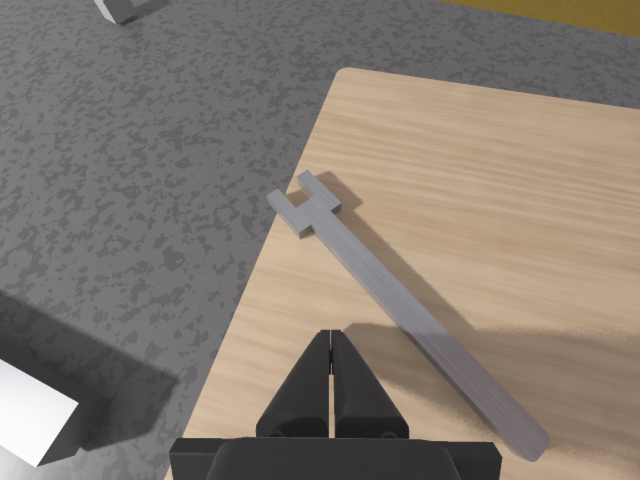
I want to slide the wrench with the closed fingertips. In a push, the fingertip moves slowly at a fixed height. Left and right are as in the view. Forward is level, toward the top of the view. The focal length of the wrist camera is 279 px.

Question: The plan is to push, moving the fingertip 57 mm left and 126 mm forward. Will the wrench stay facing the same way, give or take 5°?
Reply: Yes

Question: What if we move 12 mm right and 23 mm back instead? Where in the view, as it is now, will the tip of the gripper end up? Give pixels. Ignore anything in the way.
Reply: (353, 387)

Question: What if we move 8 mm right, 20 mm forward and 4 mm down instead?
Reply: (343, 308)

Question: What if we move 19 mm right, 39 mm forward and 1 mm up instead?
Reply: (359, 276)

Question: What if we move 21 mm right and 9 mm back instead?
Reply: (368, 358)
